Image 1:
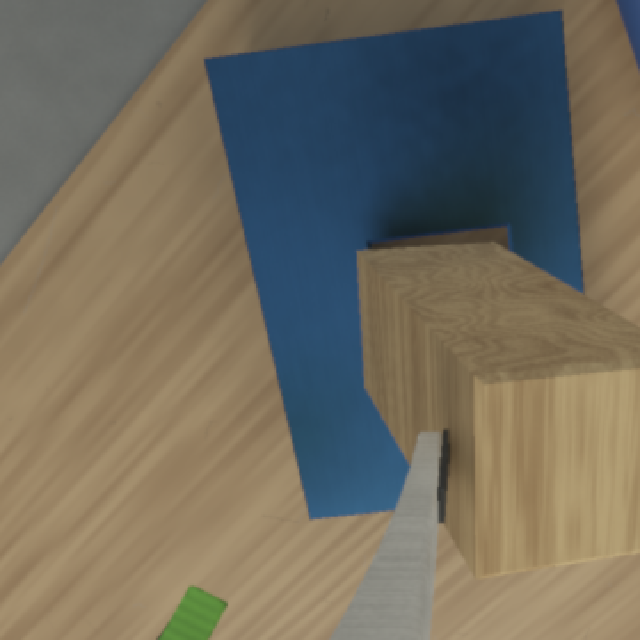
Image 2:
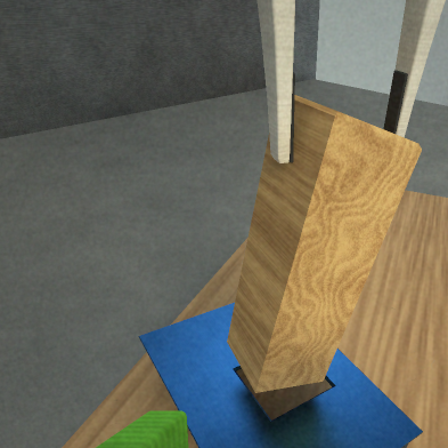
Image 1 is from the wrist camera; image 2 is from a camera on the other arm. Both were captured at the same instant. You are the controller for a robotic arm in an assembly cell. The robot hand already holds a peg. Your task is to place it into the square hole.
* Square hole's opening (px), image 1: [448, 301]
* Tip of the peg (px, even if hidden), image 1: [427, 313]
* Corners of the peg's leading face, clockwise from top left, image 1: [361, 254], [488, 246], [488, 368], [368, 380]
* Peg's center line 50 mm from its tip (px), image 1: [486, 373]
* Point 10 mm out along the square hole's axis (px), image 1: [446, 312]
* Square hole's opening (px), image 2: [283, 377]
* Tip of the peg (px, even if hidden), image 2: [274, 363]
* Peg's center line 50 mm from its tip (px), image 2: [304, 265]
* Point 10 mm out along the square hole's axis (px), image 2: [283, 363]
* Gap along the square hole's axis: 12.1 mm
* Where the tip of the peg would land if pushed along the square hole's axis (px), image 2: [274, 379]
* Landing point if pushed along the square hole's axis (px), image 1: [429, 300]
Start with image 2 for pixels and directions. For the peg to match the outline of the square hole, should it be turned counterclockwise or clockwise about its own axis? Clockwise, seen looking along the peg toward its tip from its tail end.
Counterclockwise
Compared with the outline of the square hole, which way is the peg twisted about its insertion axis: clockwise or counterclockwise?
It's twisted clockwise.
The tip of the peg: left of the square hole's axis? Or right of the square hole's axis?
Left
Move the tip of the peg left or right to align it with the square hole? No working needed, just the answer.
Right
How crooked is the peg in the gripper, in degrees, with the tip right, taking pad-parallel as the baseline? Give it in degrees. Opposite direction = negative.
-17
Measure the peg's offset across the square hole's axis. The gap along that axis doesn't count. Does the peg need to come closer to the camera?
No.
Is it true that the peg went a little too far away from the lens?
No
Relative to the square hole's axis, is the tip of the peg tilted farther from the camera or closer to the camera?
Closer
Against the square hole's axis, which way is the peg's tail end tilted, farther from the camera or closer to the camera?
Farther
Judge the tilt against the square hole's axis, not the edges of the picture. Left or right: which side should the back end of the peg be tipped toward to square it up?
Left
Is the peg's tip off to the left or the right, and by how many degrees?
The left, 14°
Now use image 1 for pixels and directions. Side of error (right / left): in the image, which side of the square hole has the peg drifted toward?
Left
